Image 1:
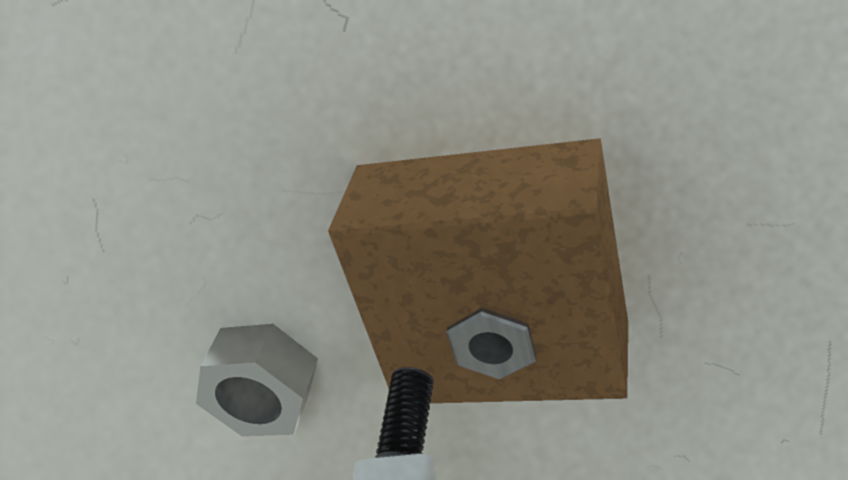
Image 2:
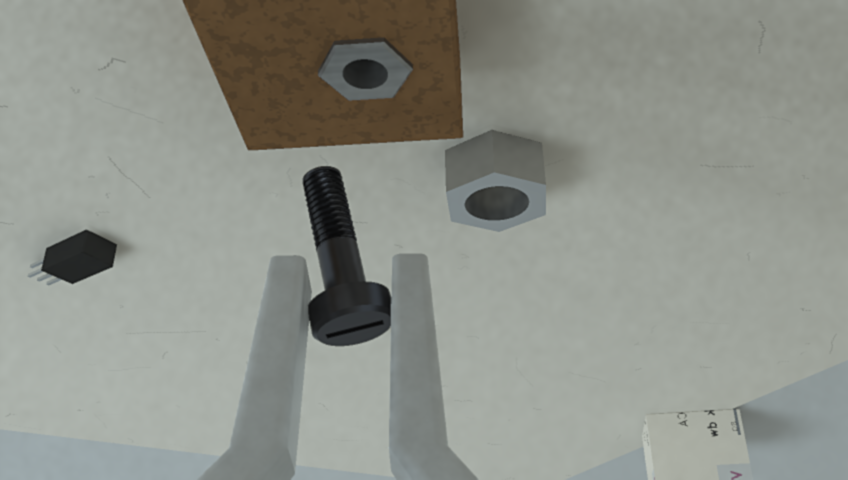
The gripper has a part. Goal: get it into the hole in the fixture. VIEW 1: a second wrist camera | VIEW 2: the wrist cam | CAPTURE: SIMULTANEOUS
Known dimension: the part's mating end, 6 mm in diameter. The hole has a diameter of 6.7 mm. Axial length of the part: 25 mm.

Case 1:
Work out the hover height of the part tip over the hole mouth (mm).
12.3 mm

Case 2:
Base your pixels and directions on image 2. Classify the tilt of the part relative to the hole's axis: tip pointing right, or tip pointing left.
Left

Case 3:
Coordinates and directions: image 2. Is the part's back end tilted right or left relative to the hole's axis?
Right

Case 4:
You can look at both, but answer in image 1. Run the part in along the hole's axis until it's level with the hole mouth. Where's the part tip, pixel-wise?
[429, 315]

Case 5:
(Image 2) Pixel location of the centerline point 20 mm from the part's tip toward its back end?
[347, 296]

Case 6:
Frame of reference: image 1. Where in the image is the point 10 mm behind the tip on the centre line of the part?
[400, 446]

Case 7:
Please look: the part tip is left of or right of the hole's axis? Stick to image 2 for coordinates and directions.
Left

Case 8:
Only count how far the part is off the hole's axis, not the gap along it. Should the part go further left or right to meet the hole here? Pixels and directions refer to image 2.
right

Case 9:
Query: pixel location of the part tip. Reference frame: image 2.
[321, 176]

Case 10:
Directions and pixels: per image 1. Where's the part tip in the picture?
[412, 377]

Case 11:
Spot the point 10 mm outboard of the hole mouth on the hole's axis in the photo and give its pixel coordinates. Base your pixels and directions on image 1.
[481, 399]

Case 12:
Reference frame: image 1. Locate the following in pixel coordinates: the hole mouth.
[490, 348]

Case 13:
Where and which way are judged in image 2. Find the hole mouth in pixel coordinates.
[365, 74]

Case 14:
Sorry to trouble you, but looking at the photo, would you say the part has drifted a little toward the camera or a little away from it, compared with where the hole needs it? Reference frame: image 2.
away

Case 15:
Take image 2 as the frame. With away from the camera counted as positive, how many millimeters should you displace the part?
-8.8 mm

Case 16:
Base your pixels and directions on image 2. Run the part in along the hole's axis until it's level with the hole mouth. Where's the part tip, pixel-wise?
[325, 110]

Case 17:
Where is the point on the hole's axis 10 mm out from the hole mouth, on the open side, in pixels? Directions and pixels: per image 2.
[363, 129]

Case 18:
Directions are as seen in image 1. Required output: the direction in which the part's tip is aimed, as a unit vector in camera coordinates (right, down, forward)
[0.15, -0.78, 0.61]

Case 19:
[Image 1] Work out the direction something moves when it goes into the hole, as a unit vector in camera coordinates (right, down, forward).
[0.19, -0.62, 0.76]

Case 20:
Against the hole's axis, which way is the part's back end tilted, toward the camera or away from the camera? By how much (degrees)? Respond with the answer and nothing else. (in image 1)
Away, 12°

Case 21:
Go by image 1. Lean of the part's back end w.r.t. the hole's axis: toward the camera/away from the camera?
Away
